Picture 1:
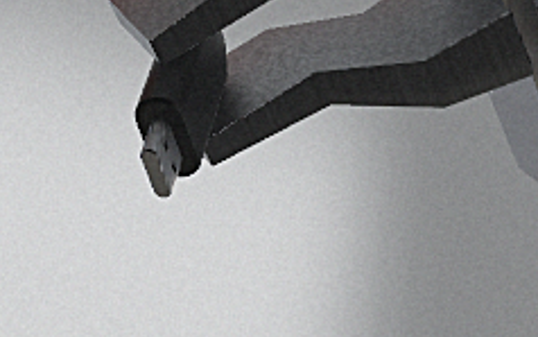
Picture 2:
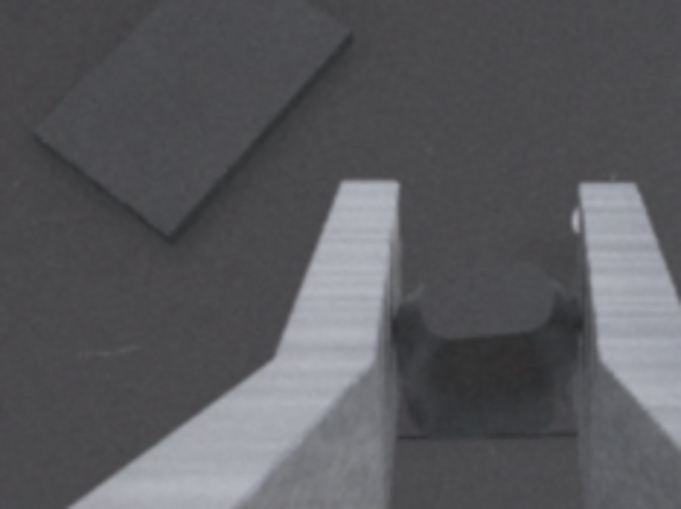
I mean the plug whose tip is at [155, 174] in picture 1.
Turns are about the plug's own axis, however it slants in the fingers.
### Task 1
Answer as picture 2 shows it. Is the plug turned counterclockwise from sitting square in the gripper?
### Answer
Yes
